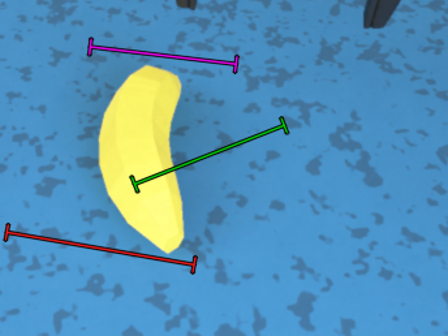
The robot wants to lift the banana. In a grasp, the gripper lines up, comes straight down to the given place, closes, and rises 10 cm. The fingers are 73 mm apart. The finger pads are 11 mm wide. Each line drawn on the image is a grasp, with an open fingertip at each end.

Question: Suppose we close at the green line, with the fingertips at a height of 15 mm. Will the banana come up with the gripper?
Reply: No.
